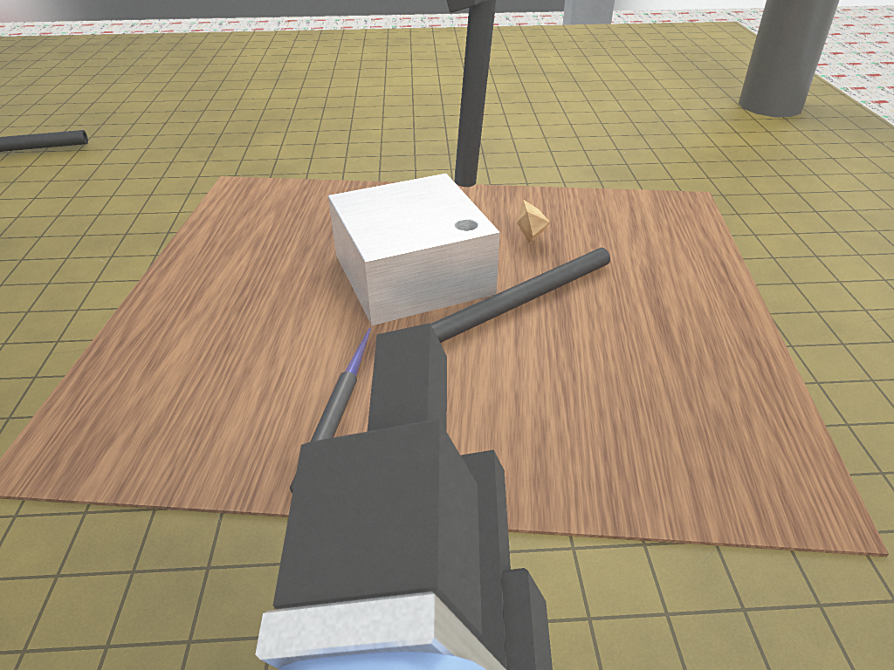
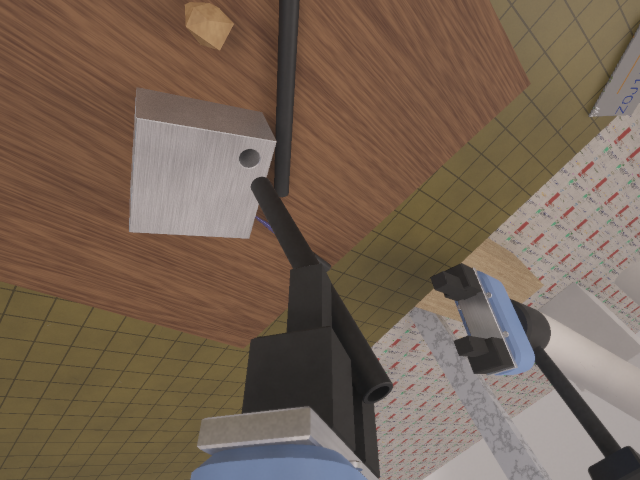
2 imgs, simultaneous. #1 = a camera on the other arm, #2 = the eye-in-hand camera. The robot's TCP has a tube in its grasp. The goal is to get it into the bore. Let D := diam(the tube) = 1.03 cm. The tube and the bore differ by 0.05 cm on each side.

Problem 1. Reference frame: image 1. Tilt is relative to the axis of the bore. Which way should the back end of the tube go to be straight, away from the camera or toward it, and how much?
Away from the camera, 2.4 degrees.
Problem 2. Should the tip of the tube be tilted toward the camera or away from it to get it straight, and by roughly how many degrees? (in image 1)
Toward the camera, 2.4°
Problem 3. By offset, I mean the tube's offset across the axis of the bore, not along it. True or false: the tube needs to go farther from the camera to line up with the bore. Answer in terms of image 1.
True
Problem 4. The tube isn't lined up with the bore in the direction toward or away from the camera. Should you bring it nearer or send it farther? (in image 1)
Farther
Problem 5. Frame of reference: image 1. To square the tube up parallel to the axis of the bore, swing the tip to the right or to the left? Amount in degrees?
right, 4.4°
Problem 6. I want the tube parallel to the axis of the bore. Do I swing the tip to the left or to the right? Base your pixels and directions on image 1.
right
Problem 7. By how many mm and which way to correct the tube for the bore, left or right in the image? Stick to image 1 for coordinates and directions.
0.8 mm right
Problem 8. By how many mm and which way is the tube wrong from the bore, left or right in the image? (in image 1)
0.8 mm left
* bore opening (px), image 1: (466, 224)
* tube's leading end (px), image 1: (465, 181)
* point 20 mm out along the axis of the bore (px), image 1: (466, 187)
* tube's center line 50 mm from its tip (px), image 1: (475, 72)
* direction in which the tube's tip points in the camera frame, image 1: [-0.07, 0.73, 0.68]
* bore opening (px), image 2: (249, 158)
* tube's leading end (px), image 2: (260, 185)
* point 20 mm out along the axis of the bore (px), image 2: (257, 178)
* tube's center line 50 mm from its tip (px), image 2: (295, 246)
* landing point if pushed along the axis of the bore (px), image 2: (251, 161)
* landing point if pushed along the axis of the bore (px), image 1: (464, 226)
